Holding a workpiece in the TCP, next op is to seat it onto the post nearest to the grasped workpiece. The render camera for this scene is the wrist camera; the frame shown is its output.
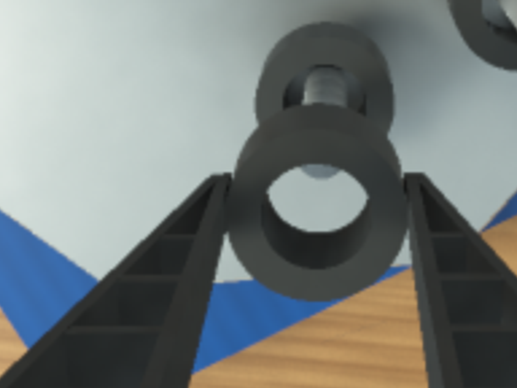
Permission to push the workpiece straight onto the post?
Yes. It's lined up and straight, so push it straight on.
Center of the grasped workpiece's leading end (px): [318, 184]
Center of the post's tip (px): [321, 155]
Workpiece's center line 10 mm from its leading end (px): [317, 206]
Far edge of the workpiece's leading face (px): [312, 262]
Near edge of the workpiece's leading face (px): [324, 102]
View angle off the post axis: 17 deg
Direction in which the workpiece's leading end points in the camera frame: [0.01, -0.30, 0.95]
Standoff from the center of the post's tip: 0.81 cm
